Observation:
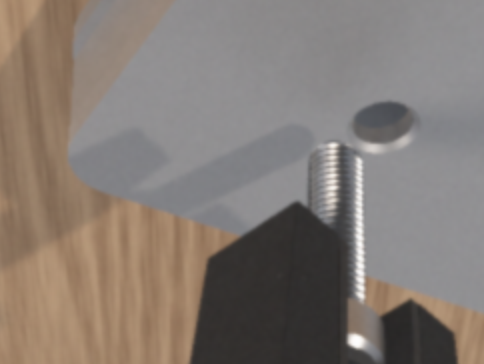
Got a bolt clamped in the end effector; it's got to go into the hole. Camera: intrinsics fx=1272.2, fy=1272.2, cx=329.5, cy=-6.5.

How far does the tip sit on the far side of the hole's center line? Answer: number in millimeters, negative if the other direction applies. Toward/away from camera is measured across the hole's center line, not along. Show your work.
Tip at (335, 160), hole at (383, 127)
Gap along the axis ≈ 8.6 mm
Pushed straight in, it lands at (328, 117)
Its miss has a component of 20.4 px toward the camera
Scale that way ≈ 4.52 px/mm
Offset = 20.4 / 4.52 = 4.5 mm
=> -4.5
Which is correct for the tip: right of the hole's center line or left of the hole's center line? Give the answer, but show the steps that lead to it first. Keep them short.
Tip at (335, 160), hole at (383, 127)
Gap along the axis ≈ 8.6 mm
Pushed straight in, it lands at (328, 117)
Its miss has a component of 52.4 px left
Scale that way ≈ 6.65 px/mm
Offset = 52.4 / 6.65 = 7.9 mm
=> Left
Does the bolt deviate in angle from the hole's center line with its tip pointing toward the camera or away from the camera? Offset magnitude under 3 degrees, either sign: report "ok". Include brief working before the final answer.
Tip at (335, 160)
10 mm back along its center line: (335, 207)
If it were straight, that would be at (344, 214)
The difference has a component of 7.1 px toward the camera
At about 4.61 px/mm, that's 7.1 / 4.61 = 1.5 mm
Its tail end leans asin(1.5 / 10) = 9° that way, so its tip points away from the camera
=> Away
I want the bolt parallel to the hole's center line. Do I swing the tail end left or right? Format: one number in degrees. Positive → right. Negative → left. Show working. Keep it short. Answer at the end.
Tip at (335, 160)
10 mm back along its center line: (335, 207)
If it were straight, that would be at (344, 214)
The difference has a component of 7.8 px left
At about 7.25 px/mm, that's 7.8 / 7.25 = 1.1 mm
Its tail end leans asin(1.1 / 10) = 6° that way, so its tip points right
=> 6
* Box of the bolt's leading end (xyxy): [309, 139, 362, 180]
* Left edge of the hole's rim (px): (353, 133)
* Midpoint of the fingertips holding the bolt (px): (333, 298)
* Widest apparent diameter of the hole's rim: 62 px
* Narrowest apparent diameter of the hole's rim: 42 px
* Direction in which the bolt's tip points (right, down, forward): [0.01, -0.55, 0.84]
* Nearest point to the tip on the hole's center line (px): (392, 170)
